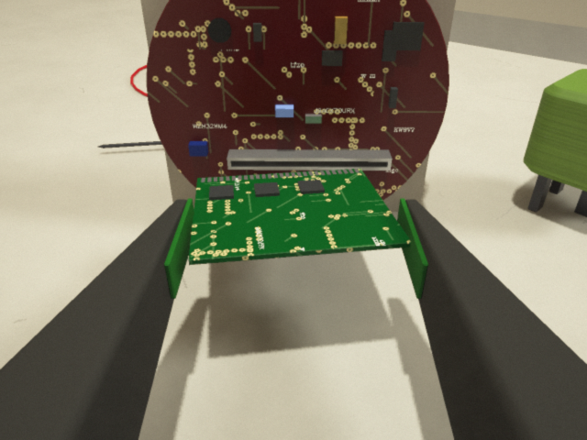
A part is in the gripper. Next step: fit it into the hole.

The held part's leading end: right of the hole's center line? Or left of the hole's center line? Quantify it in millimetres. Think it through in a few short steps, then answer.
Leading end at (280, 175), hole at (309, 164)
Gap along the axis ≈ 10.3 mm
Pushed straight in, it lands at (281, 161)
Its miss has a component of 27.9 px left
Scale that way ≈ 2.78 px/mm
Offset = 27.9 / 2.78 = 10.0 mm
Final answer: 10.0 mm left
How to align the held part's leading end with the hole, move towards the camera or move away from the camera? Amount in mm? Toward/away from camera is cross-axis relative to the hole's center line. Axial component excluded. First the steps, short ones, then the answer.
Leading end at (280, 175), hole at (309, 164)
Gap along the axis ≈ 10.3 mm
Pushed straight in, it lands at (281, 161)
Its miss has a component of 2.7 px towards the camera
Scale that way ≈ 2.49 px/mm
Offset = 2.7 / 2.49 = 1.1 mm
Final answer: 1.1 mm away
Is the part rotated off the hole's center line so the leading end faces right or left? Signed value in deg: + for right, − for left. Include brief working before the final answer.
Leading end at (280, 175)
50 mm back along its center line: (302, 251)
If it were straight, that would be at (275, 268)
The difference has a component of 27.2 px right
At about 3.96 px/mm, that's 27.2 / 3.96 = 6.9 mm
Its tail end leans asin(6.9 / 50) = 8° that way, so its leading end points left
Final answer: -8
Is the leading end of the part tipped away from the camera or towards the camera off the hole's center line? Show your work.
Leading end at (280, 175)
50 mm back along its center line: (302, 251)
If it were straight, that would be at (275, 268)
The difference has a component of 15.8 px towards the camera
At about 3.11 px/mm, that's 15.8 / 3.11 = 5.1 mm
Its tail end leans asin(5.1 / 50) = 6° that way, so its leading end points away from the camera
Final answer: away
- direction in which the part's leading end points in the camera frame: [-0.14, -0.46, 0.88]
